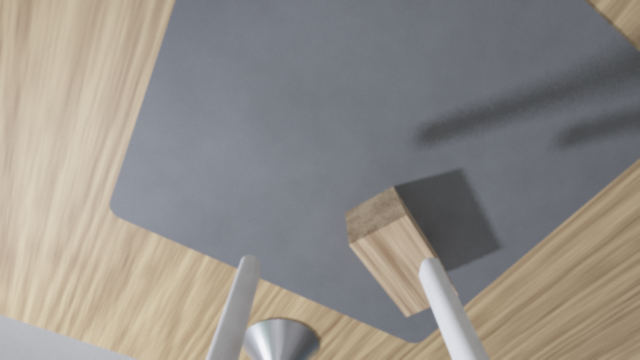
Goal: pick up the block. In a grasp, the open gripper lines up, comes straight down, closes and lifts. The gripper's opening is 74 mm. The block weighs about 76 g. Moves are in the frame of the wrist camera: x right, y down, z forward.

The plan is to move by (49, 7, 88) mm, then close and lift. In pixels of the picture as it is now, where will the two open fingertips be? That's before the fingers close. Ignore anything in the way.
(347, 240) and (443, 241)

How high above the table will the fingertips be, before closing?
7 mm

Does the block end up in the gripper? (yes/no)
yes

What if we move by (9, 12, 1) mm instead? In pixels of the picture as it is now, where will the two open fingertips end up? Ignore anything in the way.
(279, 289) and (436, 291)

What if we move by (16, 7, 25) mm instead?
(299, 263) and (432, 264)
